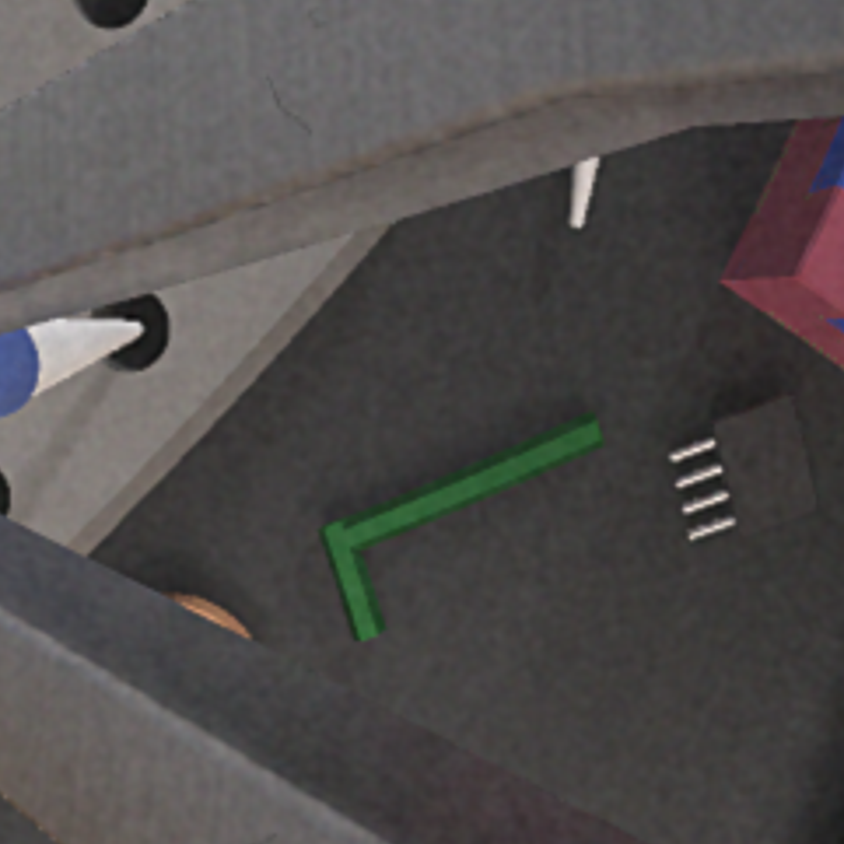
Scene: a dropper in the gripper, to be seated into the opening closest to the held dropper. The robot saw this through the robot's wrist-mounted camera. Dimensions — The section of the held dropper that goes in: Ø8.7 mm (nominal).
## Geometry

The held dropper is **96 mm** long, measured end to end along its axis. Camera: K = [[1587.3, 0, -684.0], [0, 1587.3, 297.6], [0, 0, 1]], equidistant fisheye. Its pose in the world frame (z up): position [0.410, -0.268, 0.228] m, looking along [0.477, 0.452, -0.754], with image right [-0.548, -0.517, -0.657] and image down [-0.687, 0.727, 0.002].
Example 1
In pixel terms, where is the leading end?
(135, 329)
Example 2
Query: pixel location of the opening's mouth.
(128, 329)
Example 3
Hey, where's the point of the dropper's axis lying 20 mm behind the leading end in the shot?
(64, 346)
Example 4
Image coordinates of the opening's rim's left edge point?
(88, 328)
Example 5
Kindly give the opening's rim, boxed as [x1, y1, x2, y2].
[88, 285, 170, 372]
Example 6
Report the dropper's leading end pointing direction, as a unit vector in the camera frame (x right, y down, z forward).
[0.78, -0.07, 0.62]
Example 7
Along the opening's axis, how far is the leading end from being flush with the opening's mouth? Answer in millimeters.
Unclear when looking along the axis: roughly 0 to 16 mm. A look from the side would help.
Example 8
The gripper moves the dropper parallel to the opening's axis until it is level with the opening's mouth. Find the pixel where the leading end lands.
(135, 329)
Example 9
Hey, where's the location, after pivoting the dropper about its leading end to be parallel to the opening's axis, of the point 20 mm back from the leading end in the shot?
(97, 333)
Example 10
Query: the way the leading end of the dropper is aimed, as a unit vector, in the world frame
[-0.08, -0.18, -0.98]
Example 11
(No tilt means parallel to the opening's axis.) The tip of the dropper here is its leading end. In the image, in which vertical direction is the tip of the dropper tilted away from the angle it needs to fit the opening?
Up
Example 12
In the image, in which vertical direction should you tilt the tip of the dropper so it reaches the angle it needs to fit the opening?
Down
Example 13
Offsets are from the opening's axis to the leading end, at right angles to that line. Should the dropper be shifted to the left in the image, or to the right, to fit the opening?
It should be shifted to the left.
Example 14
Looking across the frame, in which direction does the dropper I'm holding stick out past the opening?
To the right.
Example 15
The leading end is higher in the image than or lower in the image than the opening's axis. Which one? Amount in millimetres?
0.0 mm
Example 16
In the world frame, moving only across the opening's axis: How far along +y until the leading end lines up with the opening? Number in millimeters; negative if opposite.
+0.5
